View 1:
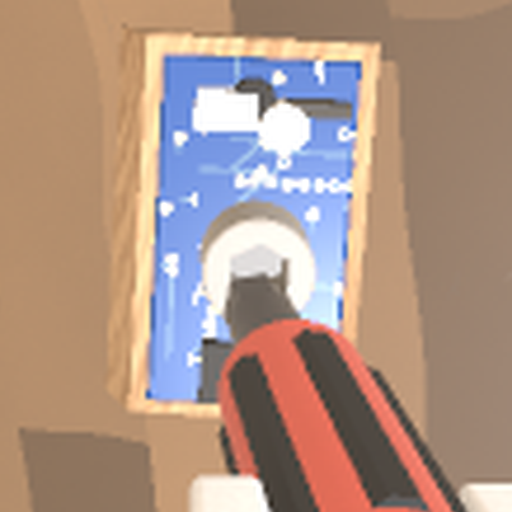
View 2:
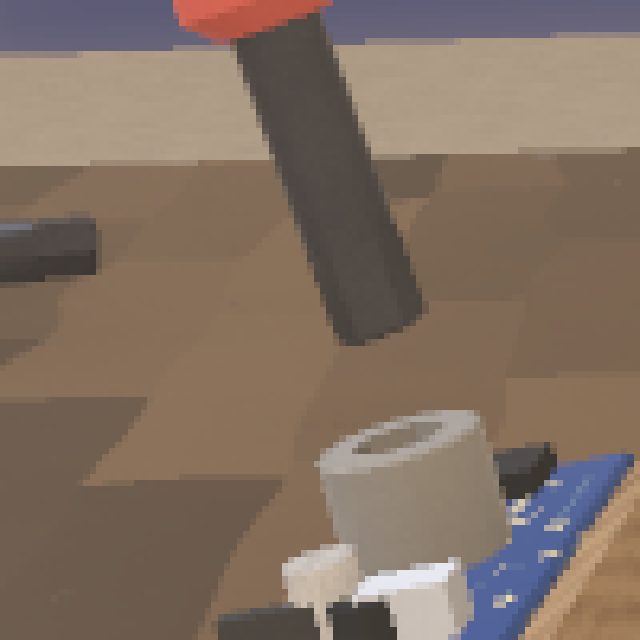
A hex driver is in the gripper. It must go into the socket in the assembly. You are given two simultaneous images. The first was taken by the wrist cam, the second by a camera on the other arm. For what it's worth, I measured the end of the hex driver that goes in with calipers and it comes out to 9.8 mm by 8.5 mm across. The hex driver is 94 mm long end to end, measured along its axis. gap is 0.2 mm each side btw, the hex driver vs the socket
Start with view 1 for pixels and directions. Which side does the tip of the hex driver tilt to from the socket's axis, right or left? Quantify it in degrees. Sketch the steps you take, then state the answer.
Tip at [254, 302]
50 mm back along its center line: [311, 433]
If it were straight, that would be at [276, 434]
The difference has a component of 35.3 px right
At about 9.01 px/mm, that's 35.3 / 9.01 = 3.9 mm
Its tail end leans asin(3.9 / 50) = 4° that way, so its tip points left
Final answer: left, 4 degrees

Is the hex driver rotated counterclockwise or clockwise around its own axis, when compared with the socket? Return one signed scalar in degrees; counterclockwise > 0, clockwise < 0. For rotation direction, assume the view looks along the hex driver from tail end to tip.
-12

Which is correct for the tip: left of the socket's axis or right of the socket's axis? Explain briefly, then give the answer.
Tip at [254, 302], socket at [258, 275]
Gap along the axis ≈ 11.0 mm
Pushed straight in, it lands at [251, 281]
Its miss has a component of 8.6 px left
Scale that way ≈ 6.61 px/mm
Offset = 8.6 / 6.61 = 1.3 mm
Final answer: left

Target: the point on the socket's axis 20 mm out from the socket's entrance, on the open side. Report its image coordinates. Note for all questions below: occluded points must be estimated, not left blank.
[266, 315]

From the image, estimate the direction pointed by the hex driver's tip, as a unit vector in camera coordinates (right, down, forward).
[-0.02, -0.22, 0.98]

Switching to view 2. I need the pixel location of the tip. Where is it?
[383, 330]

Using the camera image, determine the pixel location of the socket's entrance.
[398, 437]

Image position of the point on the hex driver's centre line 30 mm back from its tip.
[286, 56]

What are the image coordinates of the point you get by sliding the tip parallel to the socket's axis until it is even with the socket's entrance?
[411, 432]
